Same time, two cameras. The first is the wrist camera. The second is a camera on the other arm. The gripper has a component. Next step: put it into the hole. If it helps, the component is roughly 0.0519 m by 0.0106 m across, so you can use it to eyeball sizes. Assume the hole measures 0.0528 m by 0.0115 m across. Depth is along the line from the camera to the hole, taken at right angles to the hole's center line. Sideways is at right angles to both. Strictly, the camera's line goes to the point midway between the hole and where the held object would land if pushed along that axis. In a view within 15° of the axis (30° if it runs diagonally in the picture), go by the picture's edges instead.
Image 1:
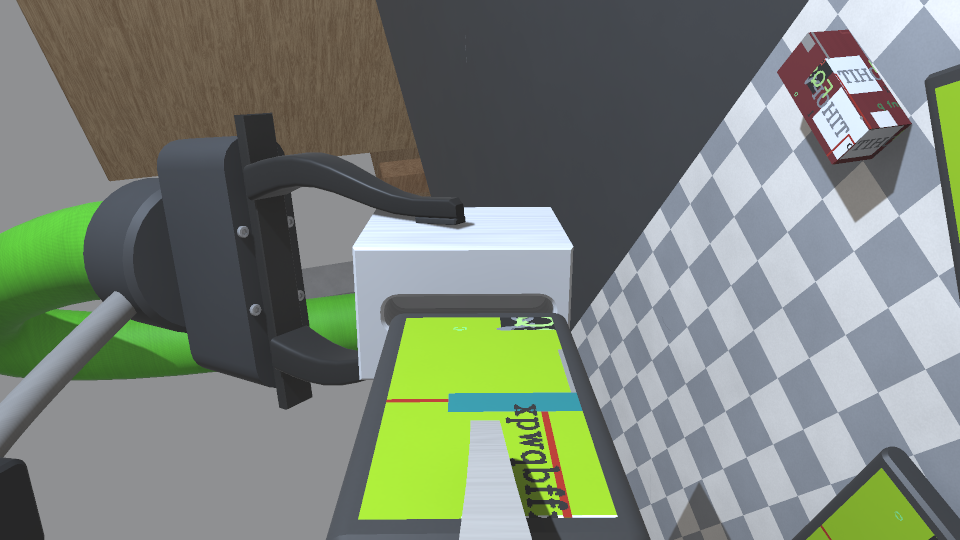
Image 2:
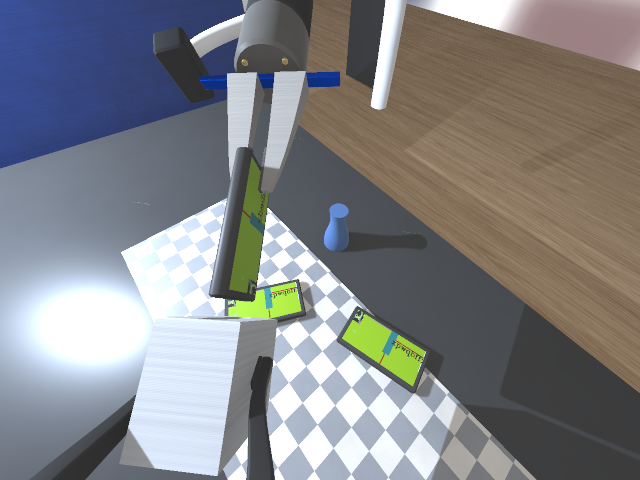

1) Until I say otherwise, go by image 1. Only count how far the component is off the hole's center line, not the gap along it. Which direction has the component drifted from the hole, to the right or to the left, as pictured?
It has drifted to the right.
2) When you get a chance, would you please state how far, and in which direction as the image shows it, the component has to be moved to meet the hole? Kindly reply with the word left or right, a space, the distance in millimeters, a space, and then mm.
left 2.8 mm
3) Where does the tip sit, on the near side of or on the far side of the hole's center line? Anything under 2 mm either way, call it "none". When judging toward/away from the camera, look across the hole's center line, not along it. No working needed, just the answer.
none
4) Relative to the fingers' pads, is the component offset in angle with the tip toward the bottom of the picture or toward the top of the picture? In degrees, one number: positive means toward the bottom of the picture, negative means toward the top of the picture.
0
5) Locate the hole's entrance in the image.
x=469, y=314
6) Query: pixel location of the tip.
x=478, y=328
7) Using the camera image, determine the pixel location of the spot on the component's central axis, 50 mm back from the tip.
x=482, y=411
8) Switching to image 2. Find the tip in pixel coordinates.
x=234, y=299
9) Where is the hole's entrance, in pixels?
x=229, y=318
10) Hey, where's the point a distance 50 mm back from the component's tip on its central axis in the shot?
x=246, y=228
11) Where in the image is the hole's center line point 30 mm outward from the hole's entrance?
x=237, y=270
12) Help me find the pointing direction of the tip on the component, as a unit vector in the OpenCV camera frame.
[-0.06, 0.96, -0.29]
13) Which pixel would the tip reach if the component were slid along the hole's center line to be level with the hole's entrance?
x=231, y=317
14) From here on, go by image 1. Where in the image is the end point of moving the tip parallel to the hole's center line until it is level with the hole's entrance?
x=478, y=314
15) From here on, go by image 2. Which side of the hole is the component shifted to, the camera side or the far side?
The far side, 2.6 mm.
